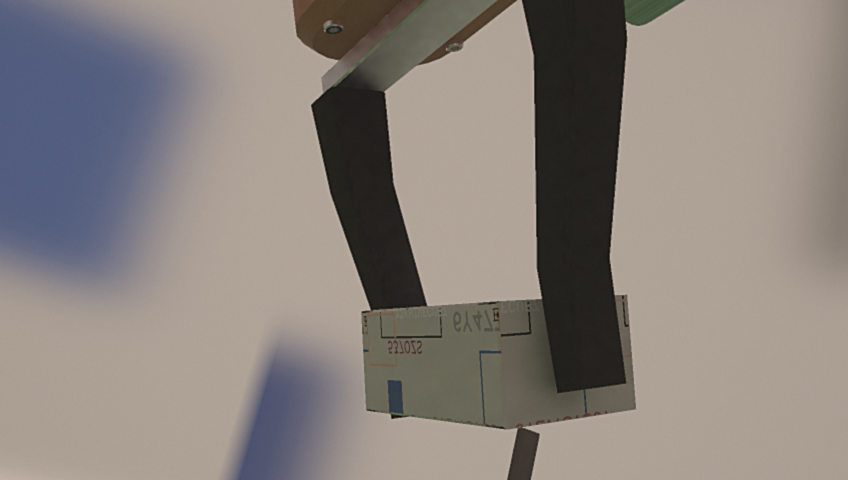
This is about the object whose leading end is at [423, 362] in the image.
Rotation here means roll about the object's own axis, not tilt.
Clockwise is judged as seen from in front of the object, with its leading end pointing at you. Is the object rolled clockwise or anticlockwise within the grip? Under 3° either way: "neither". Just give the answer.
Clockwise
